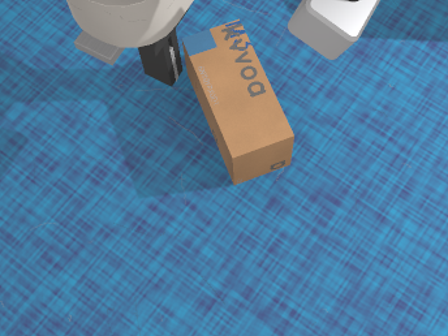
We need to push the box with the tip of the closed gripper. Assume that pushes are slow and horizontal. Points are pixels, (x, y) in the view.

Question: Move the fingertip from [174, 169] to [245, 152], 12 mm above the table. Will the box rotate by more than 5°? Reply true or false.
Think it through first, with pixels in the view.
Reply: In the view, it goes mostly right.
The center of mass is at [236, 102]. Projected to the push's height, it's at [237, 108].
The push's line passes below the center of mass.
Pushing right, below the center of mass, turns it counterclockwise.
Answer: true
